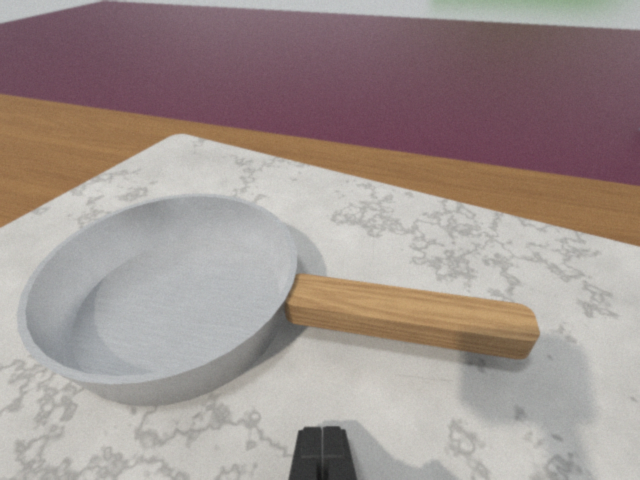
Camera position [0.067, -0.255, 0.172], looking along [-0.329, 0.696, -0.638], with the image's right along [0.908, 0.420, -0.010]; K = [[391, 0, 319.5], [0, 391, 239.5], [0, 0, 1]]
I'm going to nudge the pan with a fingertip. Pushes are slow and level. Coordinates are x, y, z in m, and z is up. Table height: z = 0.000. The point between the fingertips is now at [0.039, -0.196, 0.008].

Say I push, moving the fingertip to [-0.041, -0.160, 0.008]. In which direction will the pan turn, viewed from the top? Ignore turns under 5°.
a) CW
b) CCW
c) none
c
